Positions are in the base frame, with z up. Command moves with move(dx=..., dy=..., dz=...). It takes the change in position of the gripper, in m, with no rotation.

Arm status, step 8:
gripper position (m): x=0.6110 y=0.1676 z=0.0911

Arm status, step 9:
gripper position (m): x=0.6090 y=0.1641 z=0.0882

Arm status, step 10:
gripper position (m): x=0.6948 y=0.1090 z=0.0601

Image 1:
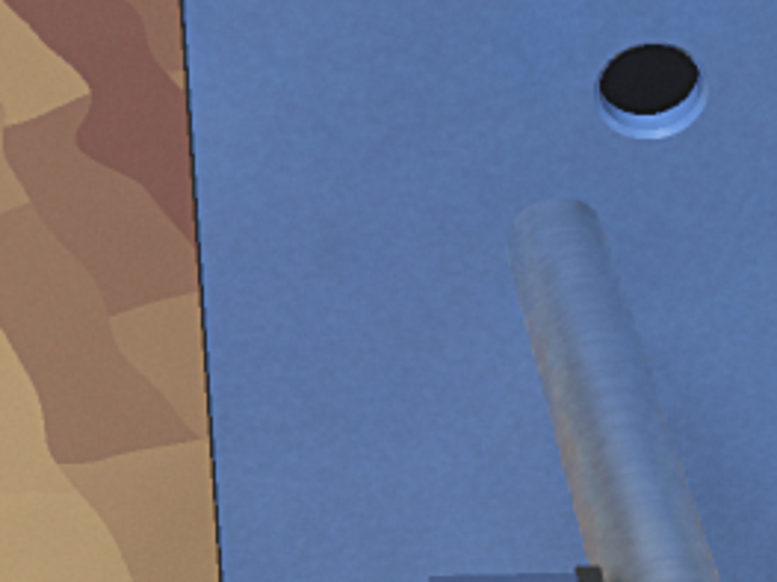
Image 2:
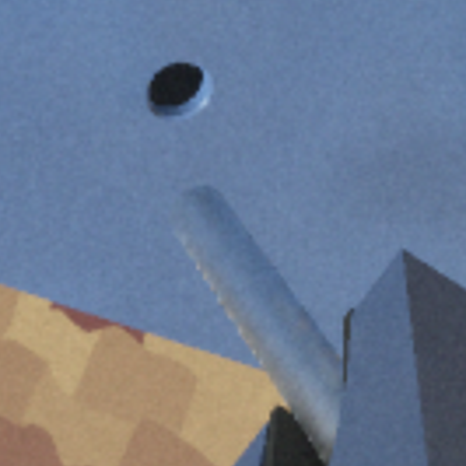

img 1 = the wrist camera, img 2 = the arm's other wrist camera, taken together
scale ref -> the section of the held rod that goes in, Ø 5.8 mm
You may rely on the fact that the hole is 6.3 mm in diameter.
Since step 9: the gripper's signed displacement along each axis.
x=0.0858 y=-0.0551 z=-0.0281
